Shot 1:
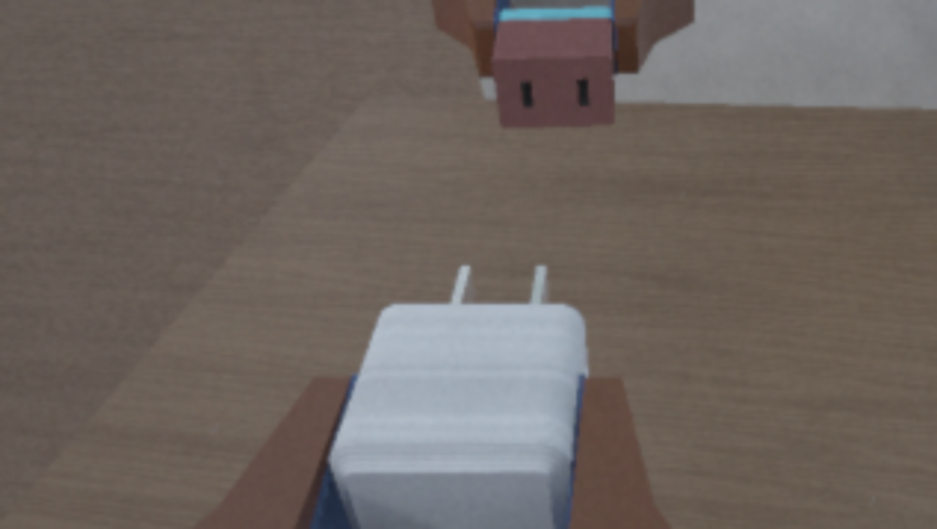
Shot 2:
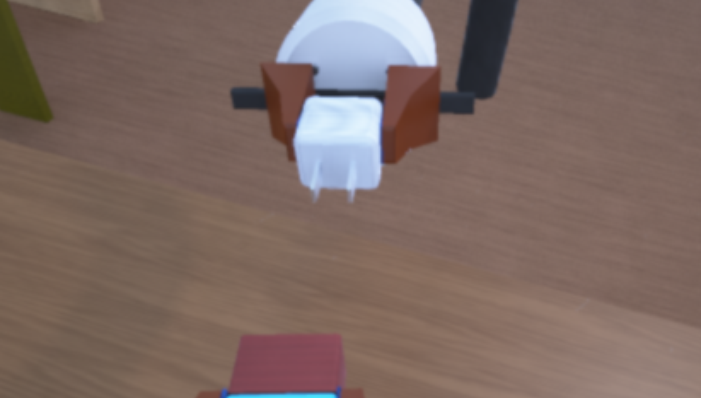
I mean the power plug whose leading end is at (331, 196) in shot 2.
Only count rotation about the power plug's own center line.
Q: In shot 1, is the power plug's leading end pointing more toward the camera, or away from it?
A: Away
